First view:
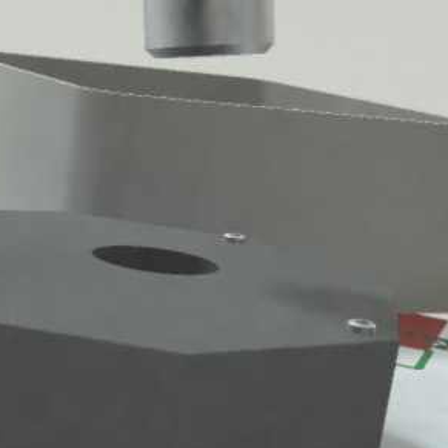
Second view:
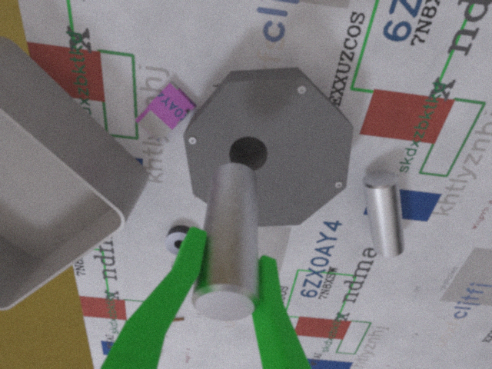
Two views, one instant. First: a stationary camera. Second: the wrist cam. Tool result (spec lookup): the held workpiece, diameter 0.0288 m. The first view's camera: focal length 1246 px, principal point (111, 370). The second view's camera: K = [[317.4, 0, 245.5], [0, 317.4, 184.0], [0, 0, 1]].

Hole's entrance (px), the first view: (155, 259)
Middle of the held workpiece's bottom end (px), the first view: (209, 55)
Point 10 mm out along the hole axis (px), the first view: (161, 216)
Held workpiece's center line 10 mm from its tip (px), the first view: (208, 9)
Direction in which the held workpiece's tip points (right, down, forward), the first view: [0.05, 0.97, 0.23]
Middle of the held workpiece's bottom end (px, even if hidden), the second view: (234, 179)
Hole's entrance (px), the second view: (248, 154)
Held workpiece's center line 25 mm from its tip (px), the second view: (232, 208)
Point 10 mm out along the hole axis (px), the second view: (248, 160)
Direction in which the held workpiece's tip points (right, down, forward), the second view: [0.02, -0.65, 0.76]
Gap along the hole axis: 46 mm
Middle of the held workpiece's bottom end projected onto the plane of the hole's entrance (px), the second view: (237, 149)
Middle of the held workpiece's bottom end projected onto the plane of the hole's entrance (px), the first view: (182, 257)
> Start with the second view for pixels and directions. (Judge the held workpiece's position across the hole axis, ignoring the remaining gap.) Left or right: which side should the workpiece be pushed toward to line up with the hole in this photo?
right
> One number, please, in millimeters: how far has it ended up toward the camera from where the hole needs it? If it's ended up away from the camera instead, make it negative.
+4 mm
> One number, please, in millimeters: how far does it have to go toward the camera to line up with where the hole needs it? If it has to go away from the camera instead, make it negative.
-4 mm
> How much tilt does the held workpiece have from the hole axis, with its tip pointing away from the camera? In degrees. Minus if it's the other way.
-10
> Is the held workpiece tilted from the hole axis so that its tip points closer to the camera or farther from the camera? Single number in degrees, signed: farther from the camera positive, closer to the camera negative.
-10
